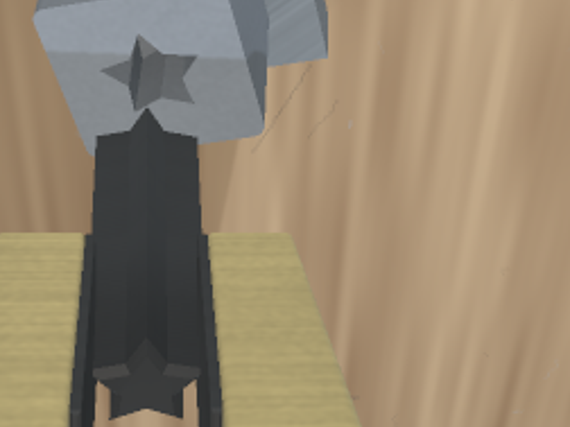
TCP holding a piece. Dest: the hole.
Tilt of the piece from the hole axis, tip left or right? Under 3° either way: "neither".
Left
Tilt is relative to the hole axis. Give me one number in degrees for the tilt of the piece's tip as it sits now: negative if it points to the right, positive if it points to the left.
+4.2°
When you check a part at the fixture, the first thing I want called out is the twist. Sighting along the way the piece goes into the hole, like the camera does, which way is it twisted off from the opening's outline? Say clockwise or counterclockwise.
clockwise
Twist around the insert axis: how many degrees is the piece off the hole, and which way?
15.6°, clockwise
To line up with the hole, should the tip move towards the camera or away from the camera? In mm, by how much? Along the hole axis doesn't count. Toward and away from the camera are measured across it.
1 mm towards
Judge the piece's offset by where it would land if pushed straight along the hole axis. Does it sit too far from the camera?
Yes.
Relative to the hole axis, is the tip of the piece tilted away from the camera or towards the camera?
Away
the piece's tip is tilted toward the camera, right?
no
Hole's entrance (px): (152, 75)
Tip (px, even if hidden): (147, 145)
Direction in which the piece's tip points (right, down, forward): [-0.09, -0.63, 0.77]
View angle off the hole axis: 39.4°
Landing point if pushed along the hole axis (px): (155, 81)
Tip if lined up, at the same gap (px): (144, 139)
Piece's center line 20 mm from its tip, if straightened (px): (125, 309)
